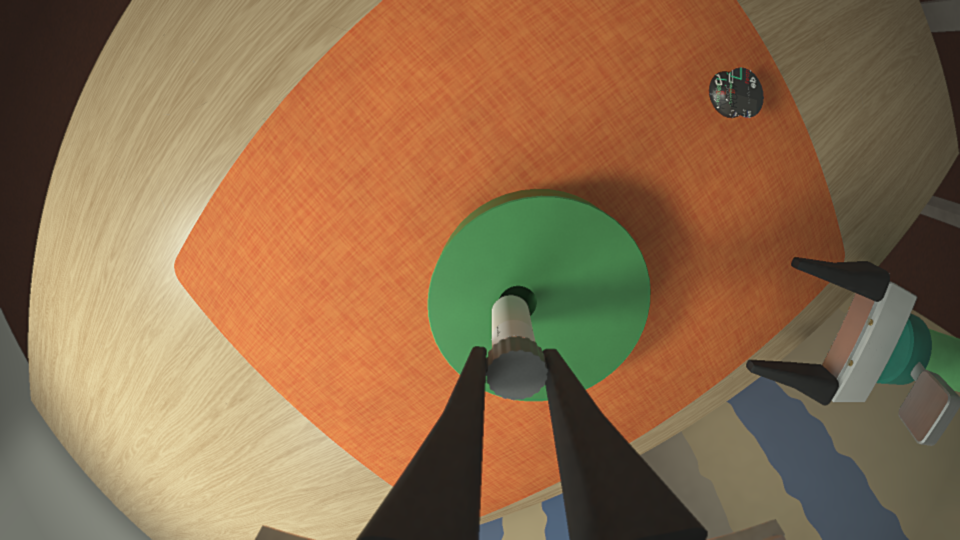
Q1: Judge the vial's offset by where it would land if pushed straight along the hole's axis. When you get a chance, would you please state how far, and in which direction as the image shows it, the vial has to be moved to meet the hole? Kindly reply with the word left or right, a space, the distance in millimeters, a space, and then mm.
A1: right 4.2 mm

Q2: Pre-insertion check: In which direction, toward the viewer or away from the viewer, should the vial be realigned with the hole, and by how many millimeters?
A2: Toward the viewer, 2.3 mm

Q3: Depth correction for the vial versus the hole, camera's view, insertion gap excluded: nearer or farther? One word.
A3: nearer
